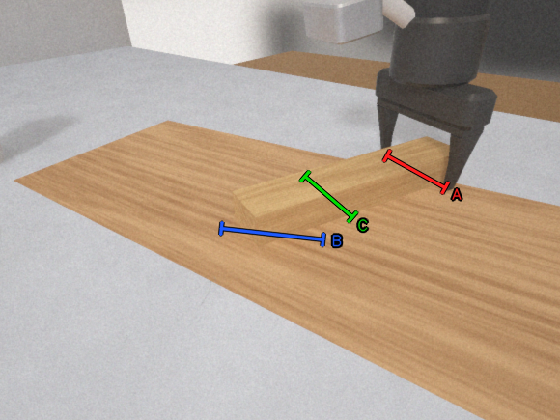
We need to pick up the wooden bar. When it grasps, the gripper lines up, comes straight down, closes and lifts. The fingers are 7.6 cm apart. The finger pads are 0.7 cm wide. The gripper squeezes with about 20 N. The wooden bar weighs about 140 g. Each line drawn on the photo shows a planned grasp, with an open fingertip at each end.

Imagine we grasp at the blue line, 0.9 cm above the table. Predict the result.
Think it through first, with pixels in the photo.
Open fingertips: [221, 228] and [323, 239]
Way in: clear.
The fingers overlap it by 1.7 cm from their tips.
They meet a corner or a slope.
That's too steep for friction to hold.
Answer: It slips out as the fingers close.
